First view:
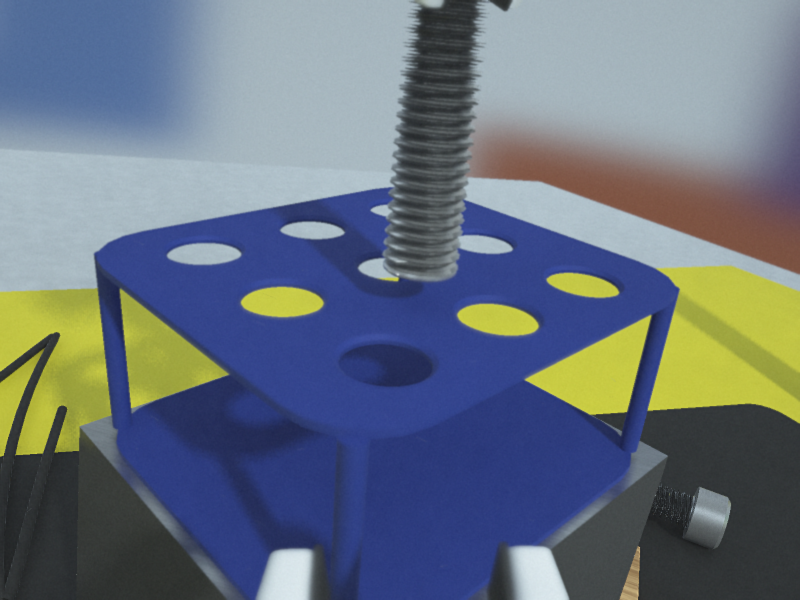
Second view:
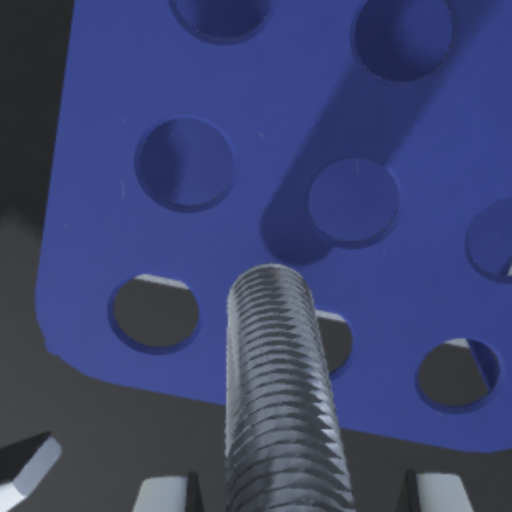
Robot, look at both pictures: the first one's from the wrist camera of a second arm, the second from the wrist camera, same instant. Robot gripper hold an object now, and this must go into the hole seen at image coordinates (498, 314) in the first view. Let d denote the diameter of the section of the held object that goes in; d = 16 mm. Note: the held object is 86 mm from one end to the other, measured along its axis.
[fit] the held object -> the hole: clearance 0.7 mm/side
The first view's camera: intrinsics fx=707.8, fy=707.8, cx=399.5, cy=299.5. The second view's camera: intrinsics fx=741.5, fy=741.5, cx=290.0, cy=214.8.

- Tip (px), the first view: (419, 269)
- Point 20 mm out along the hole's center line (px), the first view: (512, 224)
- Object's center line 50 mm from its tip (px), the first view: (448, 12)
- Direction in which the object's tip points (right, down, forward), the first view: [-0.09, 0.92, 0.37]
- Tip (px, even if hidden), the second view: (269, 298)
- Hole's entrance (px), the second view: (311, 346)
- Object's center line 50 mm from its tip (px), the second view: (288, 485)
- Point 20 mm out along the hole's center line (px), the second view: (316, 405)
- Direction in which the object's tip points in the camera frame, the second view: [-0.07, -0.36, 0.93]
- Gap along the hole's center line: 8.3 mm
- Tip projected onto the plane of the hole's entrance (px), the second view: (269, 278)
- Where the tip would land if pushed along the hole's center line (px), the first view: (415, 305)
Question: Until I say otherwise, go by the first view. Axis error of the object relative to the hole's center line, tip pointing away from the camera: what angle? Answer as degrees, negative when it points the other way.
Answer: -3.1
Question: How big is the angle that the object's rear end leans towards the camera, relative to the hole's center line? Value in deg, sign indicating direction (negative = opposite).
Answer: -3.1
